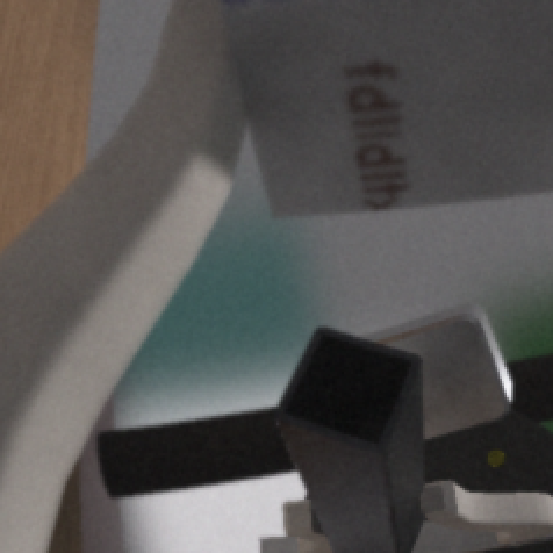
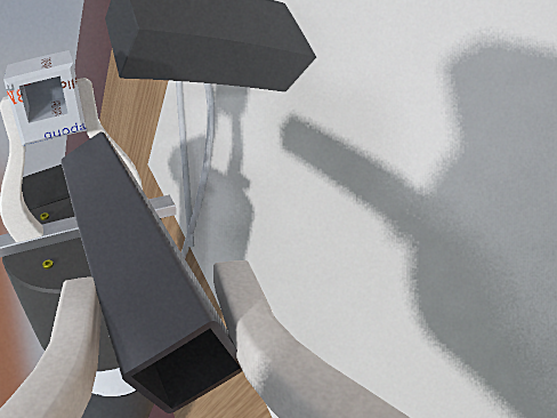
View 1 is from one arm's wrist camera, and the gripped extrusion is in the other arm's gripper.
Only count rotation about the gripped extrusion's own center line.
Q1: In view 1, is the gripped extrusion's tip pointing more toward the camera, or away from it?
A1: toward
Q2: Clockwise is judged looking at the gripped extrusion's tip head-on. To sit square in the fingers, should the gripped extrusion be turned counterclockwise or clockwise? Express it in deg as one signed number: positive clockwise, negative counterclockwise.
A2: -24
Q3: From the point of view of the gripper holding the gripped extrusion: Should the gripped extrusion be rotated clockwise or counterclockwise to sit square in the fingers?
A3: clockwise
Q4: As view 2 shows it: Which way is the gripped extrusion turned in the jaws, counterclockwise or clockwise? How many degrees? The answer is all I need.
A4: 24° counterclockwise
